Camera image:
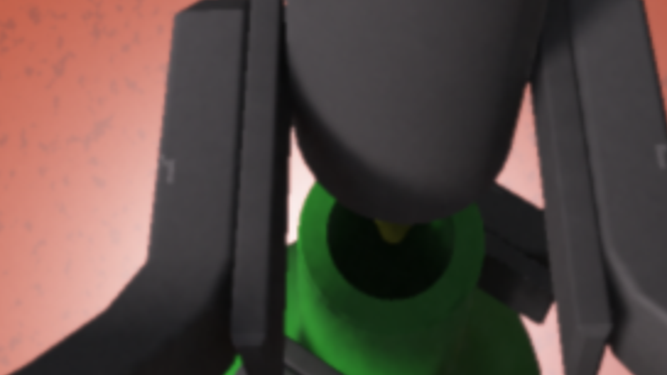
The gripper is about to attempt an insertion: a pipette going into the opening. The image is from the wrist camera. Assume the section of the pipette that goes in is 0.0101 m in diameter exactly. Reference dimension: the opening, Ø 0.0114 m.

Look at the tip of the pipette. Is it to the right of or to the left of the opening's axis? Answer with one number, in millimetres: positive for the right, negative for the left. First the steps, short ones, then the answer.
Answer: Tip at (392, 231), opening at (390, 232)
Gap along the axis ≈ 0.2 mm
Pushed straight in, it lands at (392, 231)
Its miss has a component of 2.0 px to the right
Scale that way ≈ 11.39 px/mm
Offset = 2.0 / 11.39 = 0.2 mm
Final answer: +0.2
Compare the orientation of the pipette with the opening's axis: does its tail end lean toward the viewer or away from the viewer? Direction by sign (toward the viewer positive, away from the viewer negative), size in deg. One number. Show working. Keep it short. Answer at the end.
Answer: If it were straight, the pipette would be seen about 21° from end-on
It's seen about 21° from end-on
Its tail end leans 21 - 21 = 0°
Final answer: 0
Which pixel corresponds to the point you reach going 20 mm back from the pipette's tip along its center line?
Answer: (402, 128)
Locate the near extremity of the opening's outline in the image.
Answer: (383, 300)
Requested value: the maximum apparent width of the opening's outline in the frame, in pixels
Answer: 132
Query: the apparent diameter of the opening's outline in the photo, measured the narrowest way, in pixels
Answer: 128
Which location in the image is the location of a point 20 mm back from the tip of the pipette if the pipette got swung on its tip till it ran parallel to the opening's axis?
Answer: (404, 127)
